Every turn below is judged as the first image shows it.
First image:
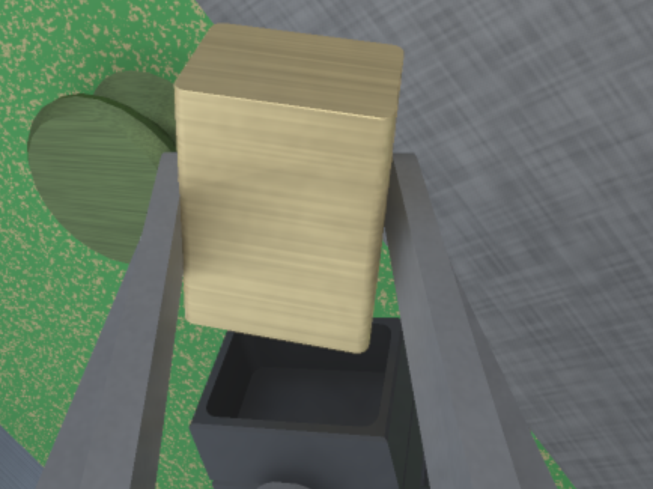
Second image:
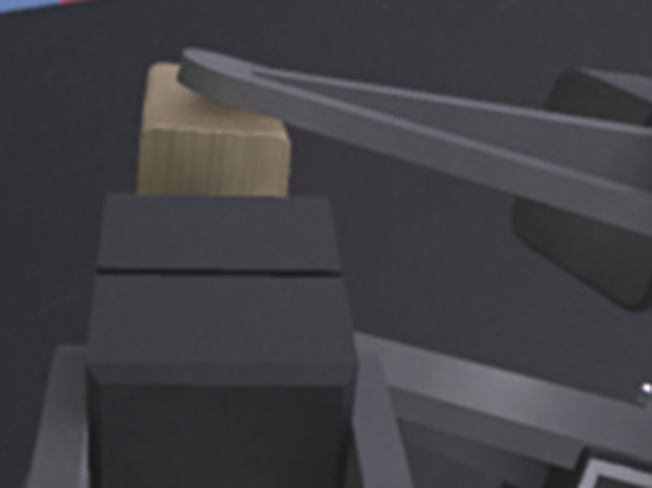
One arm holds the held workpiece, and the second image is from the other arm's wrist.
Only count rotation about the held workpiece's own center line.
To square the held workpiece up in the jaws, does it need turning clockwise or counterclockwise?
Counterclockwise
